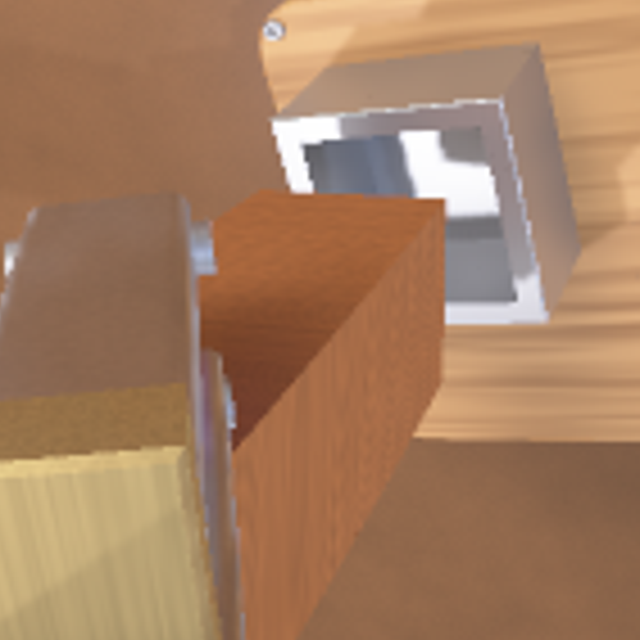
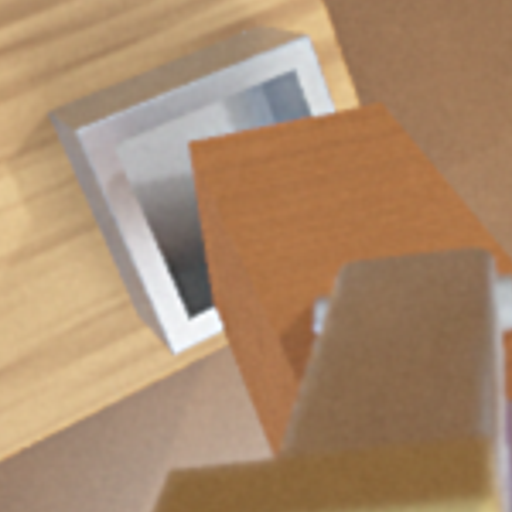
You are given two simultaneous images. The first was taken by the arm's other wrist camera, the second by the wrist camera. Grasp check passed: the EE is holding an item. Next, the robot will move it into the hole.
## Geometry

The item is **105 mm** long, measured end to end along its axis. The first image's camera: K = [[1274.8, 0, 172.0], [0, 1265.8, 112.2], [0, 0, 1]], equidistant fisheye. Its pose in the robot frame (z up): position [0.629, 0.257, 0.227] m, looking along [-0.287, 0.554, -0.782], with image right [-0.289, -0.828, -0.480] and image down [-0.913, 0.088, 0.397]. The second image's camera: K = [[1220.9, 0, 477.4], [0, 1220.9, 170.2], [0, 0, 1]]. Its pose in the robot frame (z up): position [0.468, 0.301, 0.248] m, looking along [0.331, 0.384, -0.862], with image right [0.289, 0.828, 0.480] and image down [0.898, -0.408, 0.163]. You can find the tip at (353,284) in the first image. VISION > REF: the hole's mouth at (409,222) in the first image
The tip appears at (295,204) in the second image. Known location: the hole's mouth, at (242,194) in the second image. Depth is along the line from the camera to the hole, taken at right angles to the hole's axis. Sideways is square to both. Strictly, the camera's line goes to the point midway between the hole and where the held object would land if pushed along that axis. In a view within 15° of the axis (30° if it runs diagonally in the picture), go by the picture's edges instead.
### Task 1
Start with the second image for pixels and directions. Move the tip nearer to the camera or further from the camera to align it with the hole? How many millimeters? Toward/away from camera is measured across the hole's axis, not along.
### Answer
Nearer, 1.2 mm
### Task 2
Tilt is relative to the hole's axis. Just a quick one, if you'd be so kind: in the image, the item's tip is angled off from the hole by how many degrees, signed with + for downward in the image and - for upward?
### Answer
-16°
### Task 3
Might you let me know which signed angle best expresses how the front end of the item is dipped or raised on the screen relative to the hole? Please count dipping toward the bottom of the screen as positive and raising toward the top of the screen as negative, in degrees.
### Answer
-16°
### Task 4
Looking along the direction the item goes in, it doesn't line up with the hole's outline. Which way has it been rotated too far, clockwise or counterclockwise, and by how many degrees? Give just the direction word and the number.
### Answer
clockwise 10
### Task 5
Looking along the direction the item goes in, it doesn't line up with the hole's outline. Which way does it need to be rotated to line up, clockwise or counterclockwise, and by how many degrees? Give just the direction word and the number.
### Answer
counterclockwise 10
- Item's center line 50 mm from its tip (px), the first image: (258,389)
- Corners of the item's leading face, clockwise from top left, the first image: (268,195), (440,204), (437,372), (271,357)
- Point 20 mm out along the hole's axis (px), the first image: (369,277)
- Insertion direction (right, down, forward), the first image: [0.48, -0.40, 0.78]
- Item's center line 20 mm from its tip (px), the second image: (329,262)
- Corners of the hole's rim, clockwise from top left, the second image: (113,145), (295,68), (357,237), (188,321)
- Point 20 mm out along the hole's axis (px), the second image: (279,215)
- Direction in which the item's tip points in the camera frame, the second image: [-0.38, -0.43, 0.82]
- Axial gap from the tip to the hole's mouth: 20.6 mm
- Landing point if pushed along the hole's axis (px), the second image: (255,183)
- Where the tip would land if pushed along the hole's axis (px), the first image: (394,227)
